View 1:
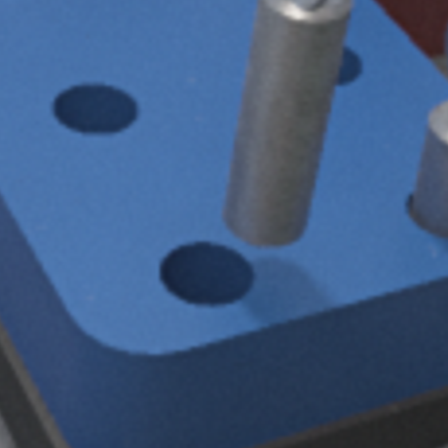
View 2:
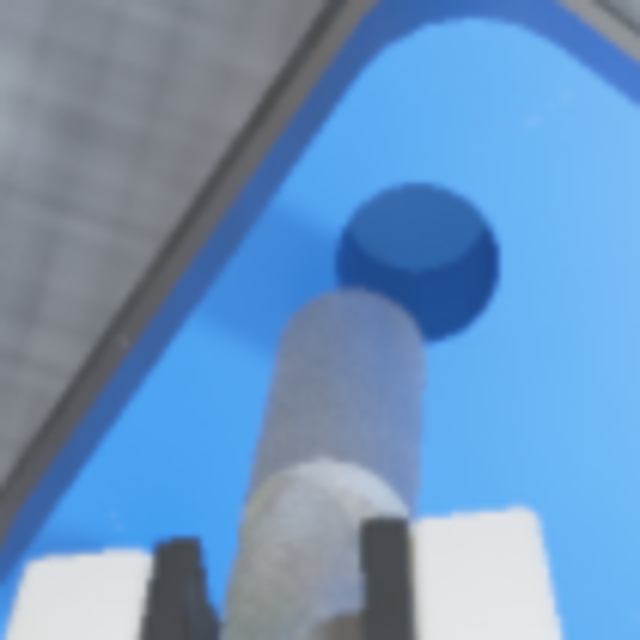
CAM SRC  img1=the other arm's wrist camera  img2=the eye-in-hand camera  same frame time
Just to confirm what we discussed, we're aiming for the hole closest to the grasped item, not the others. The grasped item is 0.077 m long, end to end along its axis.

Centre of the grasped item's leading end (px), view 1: (263, 225)
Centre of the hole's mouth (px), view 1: (206, 273)
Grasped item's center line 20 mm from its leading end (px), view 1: (288, 94)
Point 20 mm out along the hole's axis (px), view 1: (221, 146)
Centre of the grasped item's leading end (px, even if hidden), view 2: (352, 357)
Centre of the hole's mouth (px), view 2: (418, 264)
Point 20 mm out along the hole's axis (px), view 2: (420, 350)
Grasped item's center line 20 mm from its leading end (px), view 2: (338, 460)
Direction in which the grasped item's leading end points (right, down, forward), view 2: [-0.02, -0.46, 0.89]
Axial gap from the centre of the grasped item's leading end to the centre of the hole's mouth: 6.8 mm
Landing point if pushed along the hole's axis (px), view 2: (353, 327)
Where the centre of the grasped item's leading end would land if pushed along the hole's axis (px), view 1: (257, 266)

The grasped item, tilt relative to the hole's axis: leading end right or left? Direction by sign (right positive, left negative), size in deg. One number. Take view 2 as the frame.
2

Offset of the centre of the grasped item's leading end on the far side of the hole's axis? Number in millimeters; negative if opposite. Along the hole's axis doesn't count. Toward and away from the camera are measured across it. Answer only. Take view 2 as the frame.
4.8

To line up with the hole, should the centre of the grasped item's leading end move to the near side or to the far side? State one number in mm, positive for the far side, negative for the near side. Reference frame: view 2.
-4.8

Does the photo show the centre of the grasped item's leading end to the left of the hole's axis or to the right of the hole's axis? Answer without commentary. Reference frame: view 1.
Right

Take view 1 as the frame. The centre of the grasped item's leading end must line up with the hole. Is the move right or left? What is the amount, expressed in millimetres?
6.2 mm left

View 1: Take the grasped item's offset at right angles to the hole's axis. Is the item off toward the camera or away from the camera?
away from the camera
